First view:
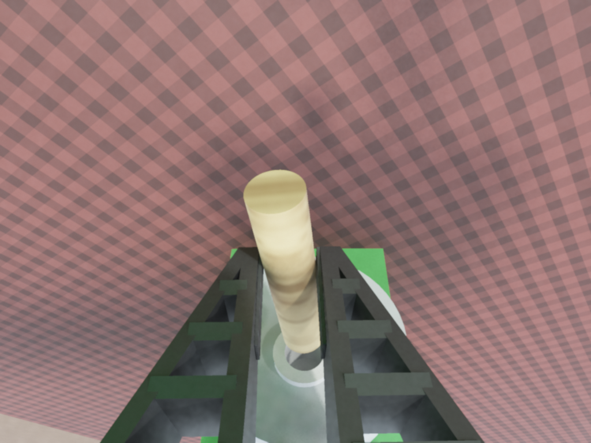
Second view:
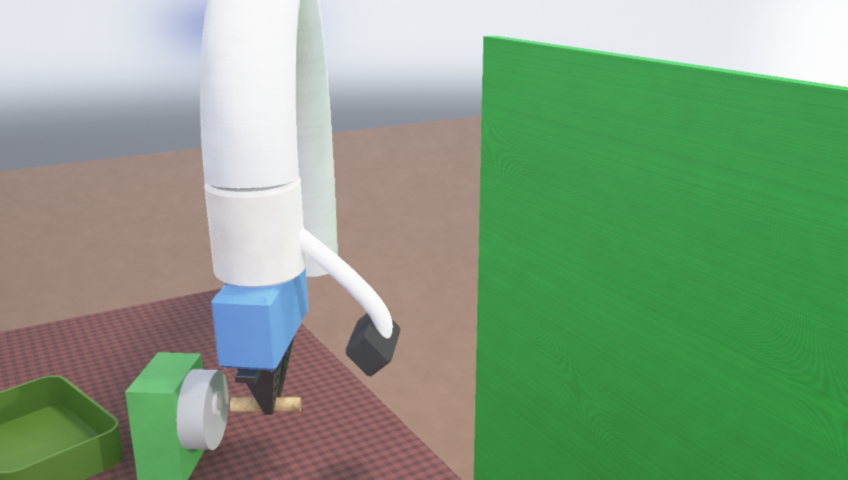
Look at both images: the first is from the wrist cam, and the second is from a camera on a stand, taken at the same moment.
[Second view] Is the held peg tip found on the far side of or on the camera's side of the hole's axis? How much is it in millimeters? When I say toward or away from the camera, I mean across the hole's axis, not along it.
0.4 mm to the far side
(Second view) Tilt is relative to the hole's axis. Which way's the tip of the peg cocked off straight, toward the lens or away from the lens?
Toward
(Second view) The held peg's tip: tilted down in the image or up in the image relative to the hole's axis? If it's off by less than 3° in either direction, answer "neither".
neither
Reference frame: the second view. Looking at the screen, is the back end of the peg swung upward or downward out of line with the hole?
upward
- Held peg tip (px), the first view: (303, 333)
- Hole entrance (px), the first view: (304, 351)
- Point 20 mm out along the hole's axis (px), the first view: (302, 318)
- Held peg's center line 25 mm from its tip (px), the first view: (293, 284)
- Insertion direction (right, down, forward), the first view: [0.04, 0.67, 0.74]
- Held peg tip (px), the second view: (231, 404)
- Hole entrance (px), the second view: (219, 403)
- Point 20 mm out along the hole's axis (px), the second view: (243, 404)
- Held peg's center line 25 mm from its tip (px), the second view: (262, 404)
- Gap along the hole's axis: 10.0 mm
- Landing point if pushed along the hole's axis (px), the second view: (219, 404)
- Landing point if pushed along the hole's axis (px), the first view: (304, 349)
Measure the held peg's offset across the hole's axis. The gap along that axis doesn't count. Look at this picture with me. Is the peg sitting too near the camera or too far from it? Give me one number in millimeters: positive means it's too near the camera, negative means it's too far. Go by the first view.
-0.7 mm
